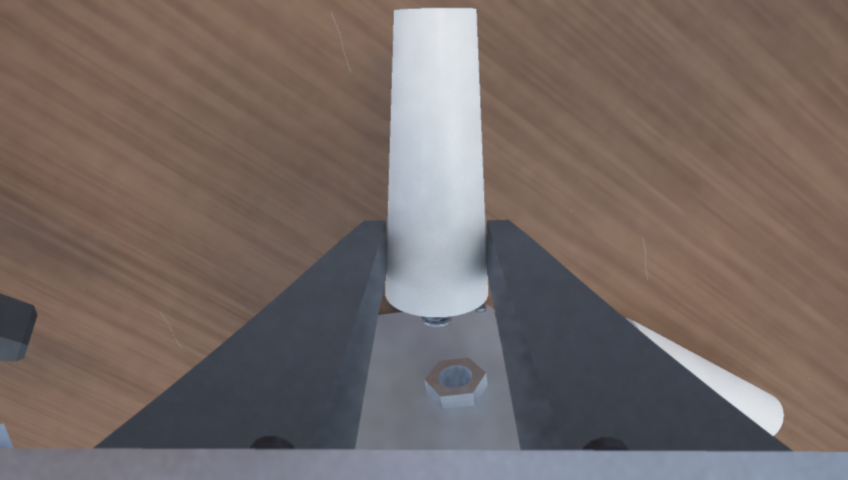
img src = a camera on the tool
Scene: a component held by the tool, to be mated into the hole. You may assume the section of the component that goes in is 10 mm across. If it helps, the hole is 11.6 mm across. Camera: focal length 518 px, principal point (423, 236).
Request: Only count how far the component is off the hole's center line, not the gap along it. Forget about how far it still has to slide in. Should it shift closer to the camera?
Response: No
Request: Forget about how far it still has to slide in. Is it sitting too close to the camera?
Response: Yes
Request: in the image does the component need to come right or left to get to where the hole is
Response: right
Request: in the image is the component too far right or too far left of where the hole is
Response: too far left
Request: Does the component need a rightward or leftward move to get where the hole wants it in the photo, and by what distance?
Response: Rightward, 3.2 mm
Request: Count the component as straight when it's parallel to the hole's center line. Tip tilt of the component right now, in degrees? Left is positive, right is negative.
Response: +7.5°
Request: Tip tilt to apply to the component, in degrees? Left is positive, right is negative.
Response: -7.5°
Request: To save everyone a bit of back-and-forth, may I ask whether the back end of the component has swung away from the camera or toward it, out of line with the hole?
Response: Away
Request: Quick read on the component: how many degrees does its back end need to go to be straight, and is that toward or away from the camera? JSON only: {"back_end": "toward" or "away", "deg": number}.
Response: {"back_end": "toward", "deg": 2.6}
